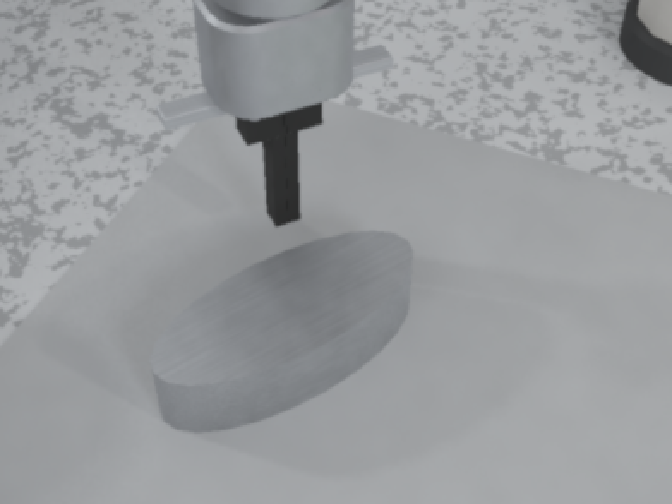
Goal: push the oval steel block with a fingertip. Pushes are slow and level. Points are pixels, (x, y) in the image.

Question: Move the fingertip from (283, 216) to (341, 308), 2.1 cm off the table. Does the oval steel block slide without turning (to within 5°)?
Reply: No.
